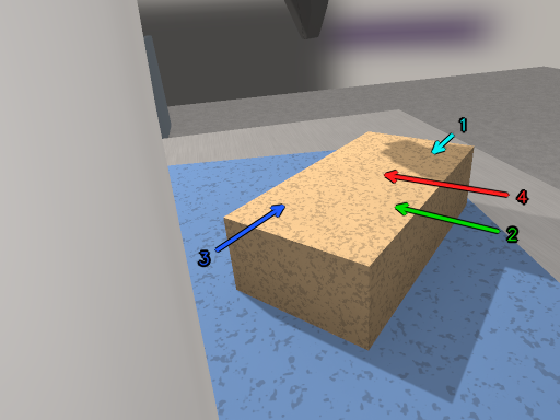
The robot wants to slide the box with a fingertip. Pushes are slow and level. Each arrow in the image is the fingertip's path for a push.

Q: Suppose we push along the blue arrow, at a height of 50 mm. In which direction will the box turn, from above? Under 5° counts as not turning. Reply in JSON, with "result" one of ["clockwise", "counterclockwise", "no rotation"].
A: {"result": "clockwise"}
